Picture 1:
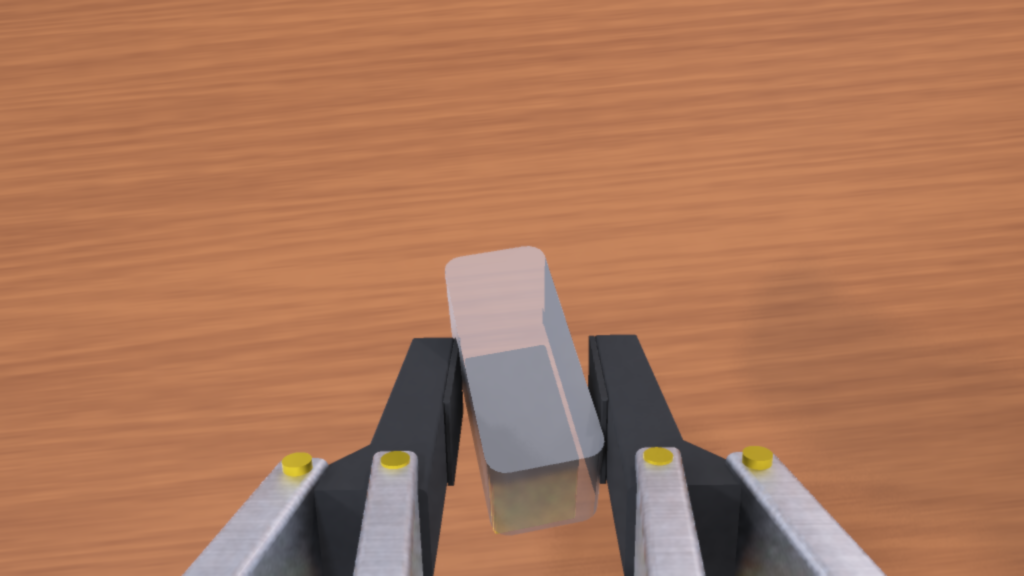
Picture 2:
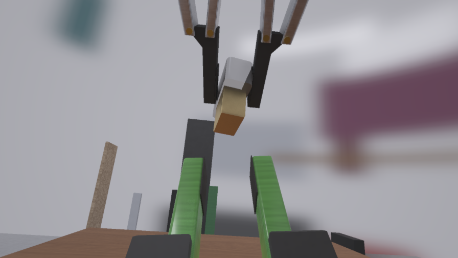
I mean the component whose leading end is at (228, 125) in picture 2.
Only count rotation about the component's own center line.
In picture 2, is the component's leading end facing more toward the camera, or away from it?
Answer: Toward
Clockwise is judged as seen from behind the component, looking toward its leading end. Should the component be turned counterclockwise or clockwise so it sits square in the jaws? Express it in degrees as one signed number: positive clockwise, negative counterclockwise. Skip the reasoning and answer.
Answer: 11.5
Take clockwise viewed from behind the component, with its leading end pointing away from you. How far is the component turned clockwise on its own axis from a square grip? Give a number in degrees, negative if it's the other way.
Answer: -11.5
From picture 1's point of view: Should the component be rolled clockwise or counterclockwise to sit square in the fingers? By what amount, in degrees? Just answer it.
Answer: 11.5 degrees clockwise
